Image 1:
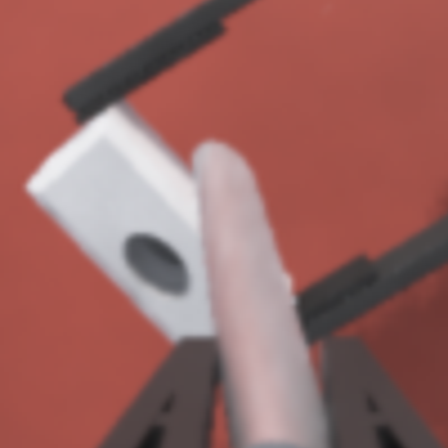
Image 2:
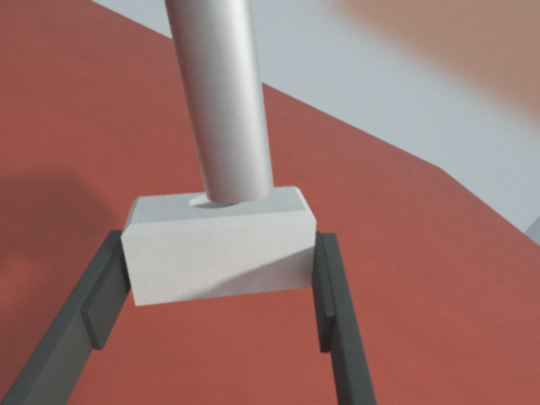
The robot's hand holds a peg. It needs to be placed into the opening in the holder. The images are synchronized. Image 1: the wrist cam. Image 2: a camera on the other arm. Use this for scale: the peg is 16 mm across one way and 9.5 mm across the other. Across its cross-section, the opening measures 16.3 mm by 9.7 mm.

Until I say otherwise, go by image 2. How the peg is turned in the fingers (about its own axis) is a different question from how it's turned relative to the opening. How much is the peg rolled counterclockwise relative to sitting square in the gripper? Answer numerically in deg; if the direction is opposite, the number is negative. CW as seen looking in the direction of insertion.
31

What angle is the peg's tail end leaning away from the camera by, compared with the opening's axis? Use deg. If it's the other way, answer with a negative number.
-1

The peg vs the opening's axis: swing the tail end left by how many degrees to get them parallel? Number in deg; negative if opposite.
-6

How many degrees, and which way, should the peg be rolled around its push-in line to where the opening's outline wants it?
10° counterclockwise.

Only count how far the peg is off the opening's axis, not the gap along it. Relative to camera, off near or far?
Near
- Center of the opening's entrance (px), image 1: [157, 266]
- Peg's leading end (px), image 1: [225, 181]
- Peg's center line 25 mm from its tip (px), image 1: [236, 230]
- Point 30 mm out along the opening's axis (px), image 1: [142, 320]
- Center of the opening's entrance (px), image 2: [215, 200]
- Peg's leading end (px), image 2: [240, 193]
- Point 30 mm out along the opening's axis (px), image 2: [208, 100]
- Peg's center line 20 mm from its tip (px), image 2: [226, 109]
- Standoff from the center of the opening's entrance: 13 mm
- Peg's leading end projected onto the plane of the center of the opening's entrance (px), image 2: [242, 240]
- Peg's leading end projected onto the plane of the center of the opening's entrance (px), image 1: [227, 166]
